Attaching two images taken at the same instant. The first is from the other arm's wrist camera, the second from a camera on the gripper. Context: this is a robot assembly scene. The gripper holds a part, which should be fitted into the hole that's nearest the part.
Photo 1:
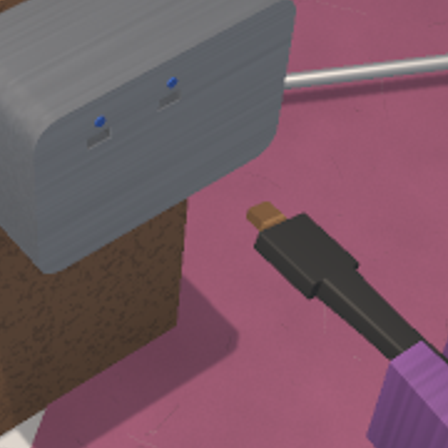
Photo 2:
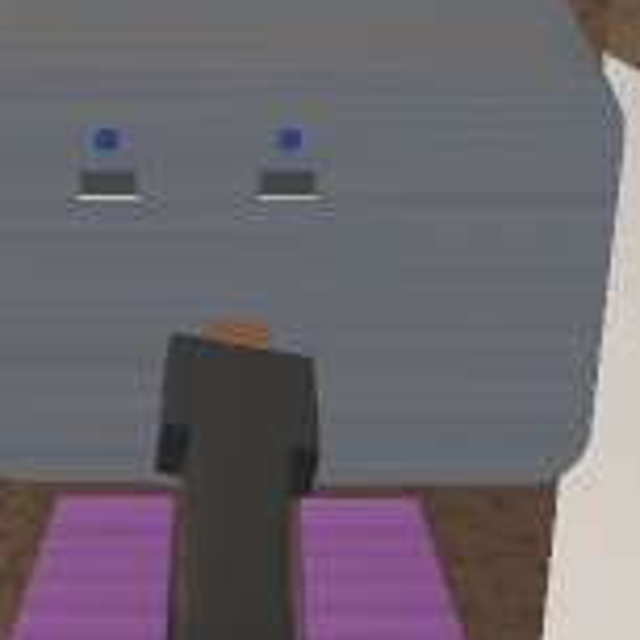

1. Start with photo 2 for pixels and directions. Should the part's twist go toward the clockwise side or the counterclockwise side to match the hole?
counterclockwise
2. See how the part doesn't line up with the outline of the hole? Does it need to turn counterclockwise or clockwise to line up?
counterclockwise
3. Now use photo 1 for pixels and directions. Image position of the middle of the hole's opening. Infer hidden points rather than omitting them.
(170, 99)
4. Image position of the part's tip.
(256, 208)
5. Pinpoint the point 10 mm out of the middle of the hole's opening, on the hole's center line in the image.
(207, 133)
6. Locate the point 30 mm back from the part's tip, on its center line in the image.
(387, 330)
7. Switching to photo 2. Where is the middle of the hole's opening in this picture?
(288, 185)
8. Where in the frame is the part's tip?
(238, 332)
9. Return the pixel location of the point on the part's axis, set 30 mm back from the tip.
(237, 562)
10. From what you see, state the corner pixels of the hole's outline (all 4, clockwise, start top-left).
(260, 172), (316, 172), (315, 197), (260, 197)
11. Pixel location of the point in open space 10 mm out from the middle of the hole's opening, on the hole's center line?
(291, 232)
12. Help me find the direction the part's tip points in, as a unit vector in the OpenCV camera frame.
[0.02, -0.52, 0.86]
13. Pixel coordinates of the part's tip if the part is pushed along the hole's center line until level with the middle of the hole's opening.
(238, 186)
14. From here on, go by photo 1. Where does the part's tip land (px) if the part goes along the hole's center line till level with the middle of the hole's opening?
(151, 110)
